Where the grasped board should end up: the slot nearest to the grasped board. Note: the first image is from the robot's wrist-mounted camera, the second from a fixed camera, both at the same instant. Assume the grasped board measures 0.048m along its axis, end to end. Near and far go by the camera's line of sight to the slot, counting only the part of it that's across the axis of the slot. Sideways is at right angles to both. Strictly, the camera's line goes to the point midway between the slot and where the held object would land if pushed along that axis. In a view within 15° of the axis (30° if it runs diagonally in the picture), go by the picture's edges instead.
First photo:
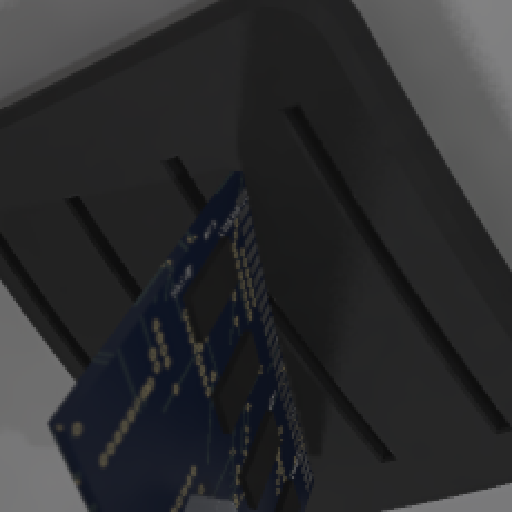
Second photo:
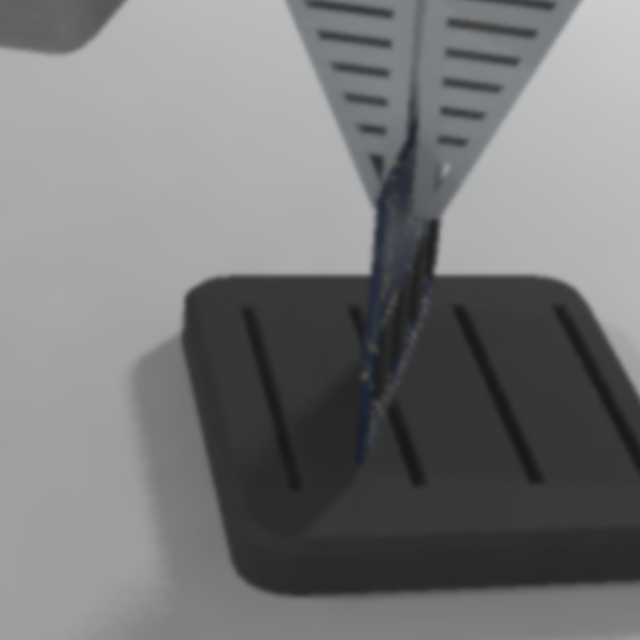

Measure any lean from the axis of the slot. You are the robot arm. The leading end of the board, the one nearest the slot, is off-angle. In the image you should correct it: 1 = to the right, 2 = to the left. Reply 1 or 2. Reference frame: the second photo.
2
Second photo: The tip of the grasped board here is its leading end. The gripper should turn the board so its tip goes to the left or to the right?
So the tip goes to the left.
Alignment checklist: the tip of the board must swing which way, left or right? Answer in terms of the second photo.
left
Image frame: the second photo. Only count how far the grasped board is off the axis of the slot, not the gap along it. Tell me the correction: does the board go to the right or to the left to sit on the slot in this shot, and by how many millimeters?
To the left, 1.6 millimeters
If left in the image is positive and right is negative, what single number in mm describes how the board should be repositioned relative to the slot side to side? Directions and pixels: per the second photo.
+1.6 mm
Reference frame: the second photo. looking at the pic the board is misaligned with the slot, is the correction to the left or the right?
to the left
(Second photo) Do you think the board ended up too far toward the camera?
No
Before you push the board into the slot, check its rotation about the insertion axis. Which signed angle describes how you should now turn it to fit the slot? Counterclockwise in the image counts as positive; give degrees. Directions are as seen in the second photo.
+23°
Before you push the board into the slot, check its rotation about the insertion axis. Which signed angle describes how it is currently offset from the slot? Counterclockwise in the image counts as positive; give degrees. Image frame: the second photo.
-23°
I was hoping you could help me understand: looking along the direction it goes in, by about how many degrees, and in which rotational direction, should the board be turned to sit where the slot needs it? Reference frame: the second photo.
23° counterclockwise
